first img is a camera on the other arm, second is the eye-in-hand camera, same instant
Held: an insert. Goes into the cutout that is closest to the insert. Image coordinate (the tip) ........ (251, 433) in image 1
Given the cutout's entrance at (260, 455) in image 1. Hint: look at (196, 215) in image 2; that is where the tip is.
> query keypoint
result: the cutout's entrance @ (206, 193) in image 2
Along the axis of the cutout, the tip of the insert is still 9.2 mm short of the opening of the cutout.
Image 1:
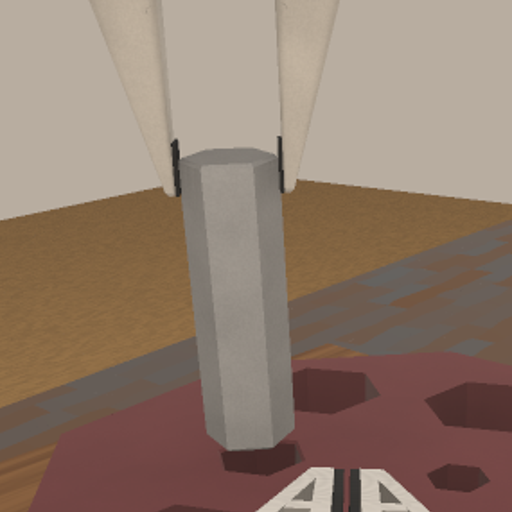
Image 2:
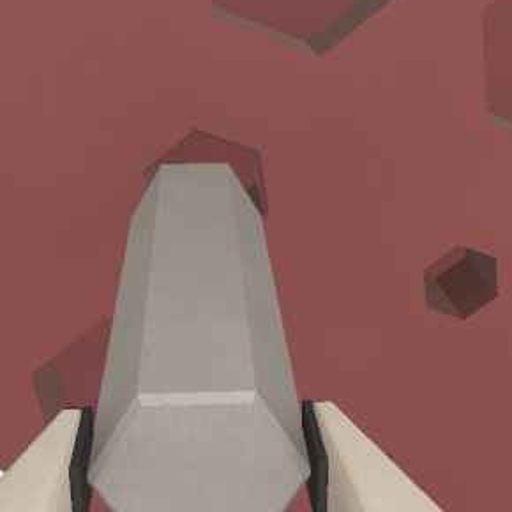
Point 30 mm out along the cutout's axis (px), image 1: (255, 372)
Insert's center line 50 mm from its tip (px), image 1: (239, 290)
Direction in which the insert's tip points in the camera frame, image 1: [0.03, 0.89, 0.46]
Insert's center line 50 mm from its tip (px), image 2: (197, 323)
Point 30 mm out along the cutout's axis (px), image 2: (209, 238)
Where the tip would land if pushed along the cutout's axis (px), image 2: (195, 202)
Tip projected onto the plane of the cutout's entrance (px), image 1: (253, 458)
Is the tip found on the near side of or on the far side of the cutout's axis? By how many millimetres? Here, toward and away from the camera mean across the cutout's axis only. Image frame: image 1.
Near side, 1.9 mm
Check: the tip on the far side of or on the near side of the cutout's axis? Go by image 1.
Near side
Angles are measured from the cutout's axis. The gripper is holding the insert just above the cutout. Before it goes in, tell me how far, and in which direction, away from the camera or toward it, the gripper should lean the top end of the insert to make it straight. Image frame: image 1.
3 degrees, away from the camera
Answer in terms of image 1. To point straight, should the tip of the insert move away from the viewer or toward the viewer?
toward
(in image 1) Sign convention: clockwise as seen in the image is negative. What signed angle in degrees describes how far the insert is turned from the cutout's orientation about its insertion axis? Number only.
22
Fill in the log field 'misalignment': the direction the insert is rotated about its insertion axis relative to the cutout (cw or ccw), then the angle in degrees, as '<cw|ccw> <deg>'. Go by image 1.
ccw 22
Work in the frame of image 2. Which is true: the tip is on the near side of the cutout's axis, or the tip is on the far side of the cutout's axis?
Far side
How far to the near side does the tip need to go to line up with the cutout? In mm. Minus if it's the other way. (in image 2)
2.0
